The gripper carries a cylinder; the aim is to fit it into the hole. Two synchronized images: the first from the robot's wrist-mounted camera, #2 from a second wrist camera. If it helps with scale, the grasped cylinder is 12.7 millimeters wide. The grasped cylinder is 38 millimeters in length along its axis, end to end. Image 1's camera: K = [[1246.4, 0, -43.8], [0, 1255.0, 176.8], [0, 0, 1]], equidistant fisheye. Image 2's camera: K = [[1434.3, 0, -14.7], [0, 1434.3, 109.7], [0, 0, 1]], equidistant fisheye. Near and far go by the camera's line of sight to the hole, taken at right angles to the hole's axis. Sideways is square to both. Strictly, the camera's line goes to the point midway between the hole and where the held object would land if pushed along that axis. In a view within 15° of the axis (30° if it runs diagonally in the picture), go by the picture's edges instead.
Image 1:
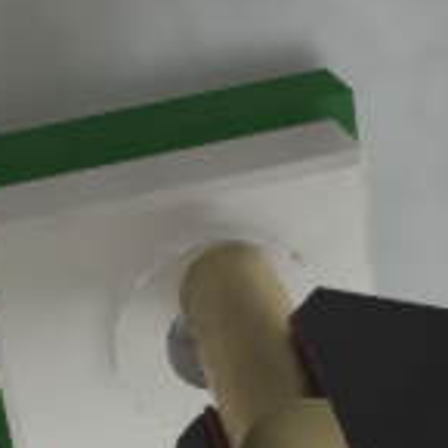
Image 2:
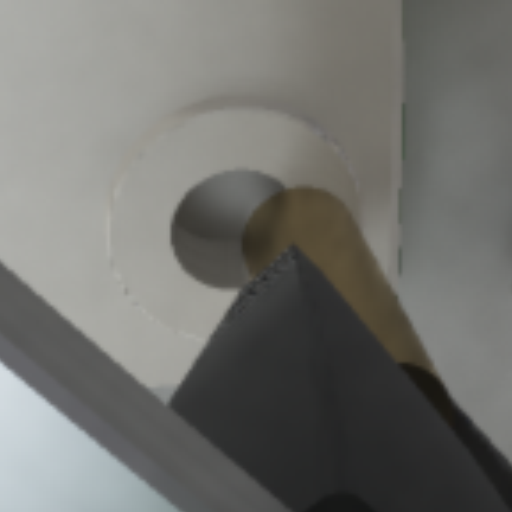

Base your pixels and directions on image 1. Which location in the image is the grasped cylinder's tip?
[229, 291]
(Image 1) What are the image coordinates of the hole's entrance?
[222, 340]
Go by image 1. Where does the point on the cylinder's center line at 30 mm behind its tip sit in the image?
[282, 411]
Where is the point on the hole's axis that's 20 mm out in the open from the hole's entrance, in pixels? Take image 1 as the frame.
[261, 420]
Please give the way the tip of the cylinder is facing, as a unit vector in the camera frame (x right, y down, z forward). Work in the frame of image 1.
[0.01, -0.33, 0.95]
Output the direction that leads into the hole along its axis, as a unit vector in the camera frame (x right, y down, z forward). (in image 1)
[-0.03, -0.33, 0.94]
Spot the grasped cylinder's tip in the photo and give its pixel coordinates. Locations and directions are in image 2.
[299, 241]
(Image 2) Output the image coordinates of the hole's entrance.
[237, 231]
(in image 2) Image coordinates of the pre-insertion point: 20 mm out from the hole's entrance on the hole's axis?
[264, 324]
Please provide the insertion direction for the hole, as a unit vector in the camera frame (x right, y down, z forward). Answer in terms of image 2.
[0.03, -0.37, 0.93]
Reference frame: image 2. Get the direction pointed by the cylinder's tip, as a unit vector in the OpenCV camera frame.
[0.01, -0.33, 0.95]
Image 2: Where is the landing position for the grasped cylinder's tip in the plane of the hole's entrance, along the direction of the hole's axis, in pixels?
[298, 239]
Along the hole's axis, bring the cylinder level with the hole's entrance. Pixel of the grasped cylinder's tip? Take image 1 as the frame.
[228, 290]
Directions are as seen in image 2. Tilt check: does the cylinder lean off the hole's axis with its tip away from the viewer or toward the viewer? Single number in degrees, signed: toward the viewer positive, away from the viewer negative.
-2
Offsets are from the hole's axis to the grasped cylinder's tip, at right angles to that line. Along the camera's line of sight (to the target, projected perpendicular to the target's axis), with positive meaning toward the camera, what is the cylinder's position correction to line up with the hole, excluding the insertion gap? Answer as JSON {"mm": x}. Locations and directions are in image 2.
{"mm": 3.4}
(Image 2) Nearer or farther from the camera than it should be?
farther
